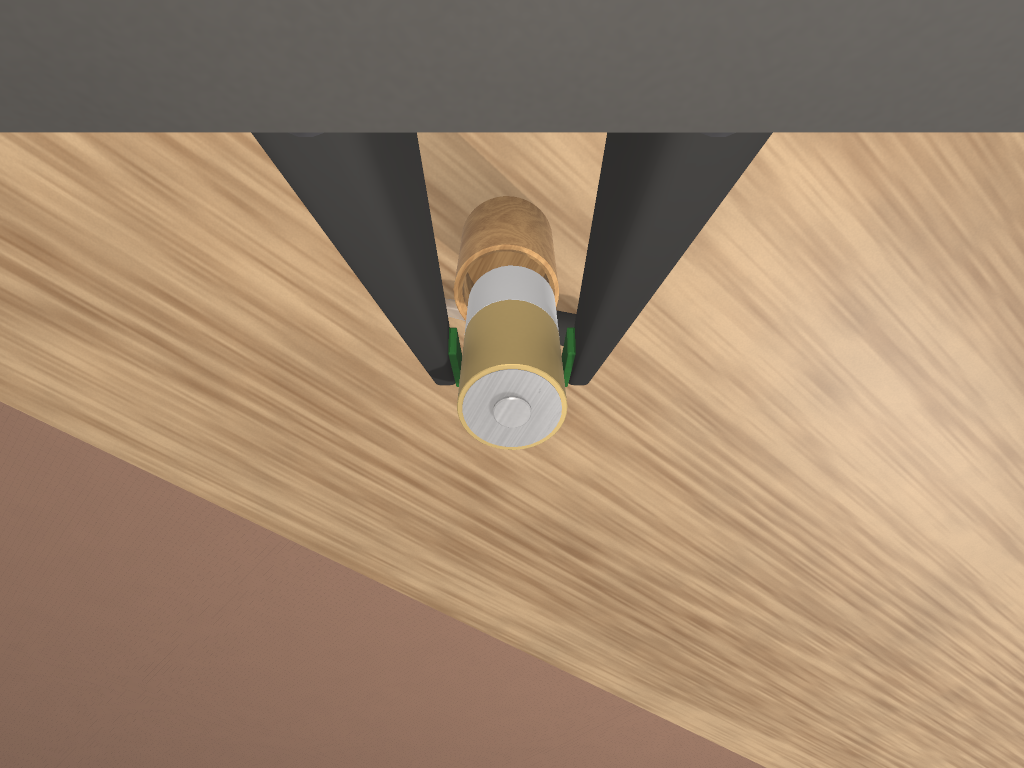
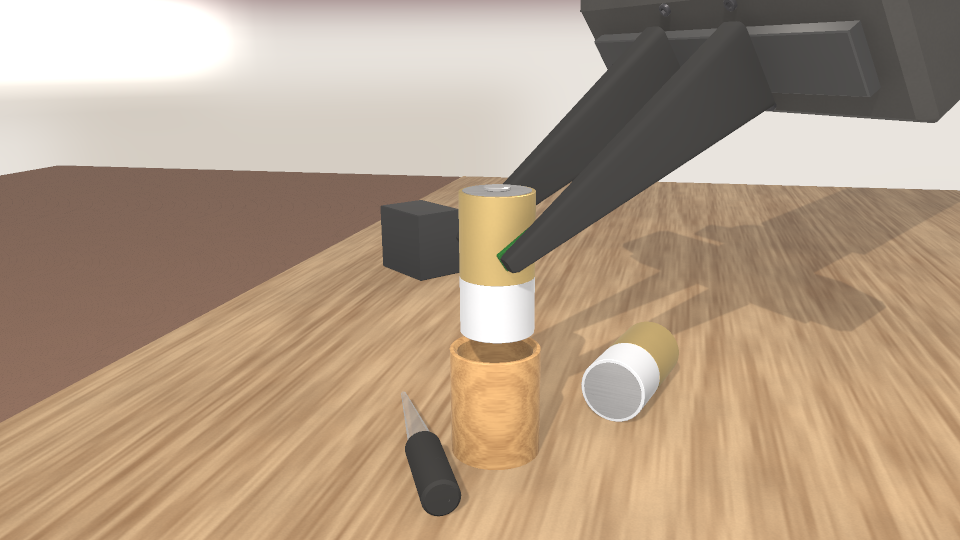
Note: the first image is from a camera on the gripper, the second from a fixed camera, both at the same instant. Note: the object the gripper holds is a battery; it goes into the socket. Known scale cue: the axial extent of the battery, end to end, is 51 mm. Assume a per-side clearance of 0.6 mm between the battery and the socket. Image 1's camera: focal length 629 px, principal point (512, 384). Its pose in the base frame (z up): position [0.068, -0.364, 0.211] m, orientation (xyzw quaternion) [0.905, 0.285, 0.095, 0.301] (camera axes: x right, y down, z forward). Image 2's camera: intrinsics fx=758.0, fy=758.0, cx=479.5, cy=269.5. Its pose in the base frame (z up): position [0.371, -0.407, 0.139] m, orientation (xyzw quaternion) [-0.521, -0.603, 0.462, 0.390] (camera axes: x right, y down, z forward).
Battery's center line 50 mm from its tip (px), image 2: (497, 189)
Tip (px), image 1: (511, 304)
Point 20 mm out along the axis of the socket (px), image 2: (494, 293)
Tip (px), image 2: (497, 330)
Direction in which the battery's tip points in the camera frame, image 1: [0.00, -0.60, 0.80]
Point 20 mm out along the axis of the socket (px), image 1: (505, 328)
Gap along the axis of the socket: 6.6 mm
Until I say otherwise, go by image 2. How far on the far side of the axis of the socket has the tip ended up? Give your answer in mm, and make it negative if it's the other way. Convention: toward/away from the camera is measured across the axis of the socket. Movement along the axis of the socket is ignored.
-1.4
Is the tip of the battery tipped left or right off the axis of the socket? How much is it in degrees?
0°
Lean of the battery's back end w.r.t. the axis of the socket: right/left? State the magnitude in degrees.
0°
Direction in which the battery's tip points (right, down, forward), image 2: [0.01, 0.96, 0.27]
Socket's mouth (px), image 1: (506, 294)
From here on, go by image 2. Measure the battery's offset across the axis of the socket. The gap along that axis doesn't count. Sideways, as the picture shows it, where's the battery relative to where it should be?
Too far right
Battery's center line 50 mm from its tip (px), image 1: (512, 410)
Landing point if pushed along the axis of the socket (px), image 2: (497, 348)
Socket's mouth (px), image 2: (495, 346)
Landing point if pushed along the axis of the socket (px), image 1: (511, 294)
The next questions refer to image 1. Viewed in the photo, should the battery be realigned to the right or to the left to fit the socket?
Left
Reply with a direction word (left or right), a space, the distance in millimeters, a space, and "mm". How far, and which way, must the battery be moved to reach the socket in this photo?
left 1.6 mm
